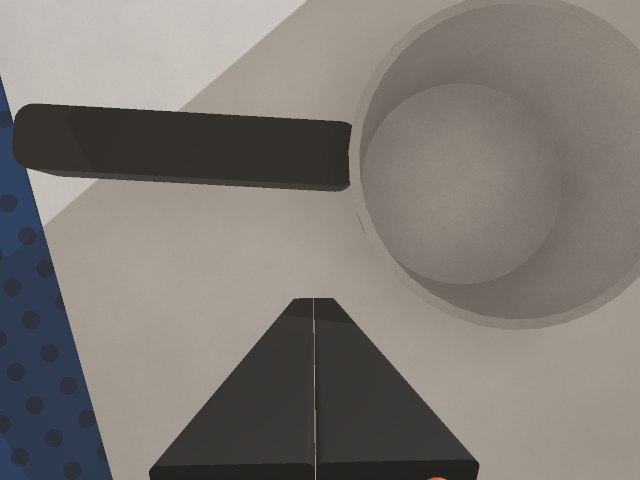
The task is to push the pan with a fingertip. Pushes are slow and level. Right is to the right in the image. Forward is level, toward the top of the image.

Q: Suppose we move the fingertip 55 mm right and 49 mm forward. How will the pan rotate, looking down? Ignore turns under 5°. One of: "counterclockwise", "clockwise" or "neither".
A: neither
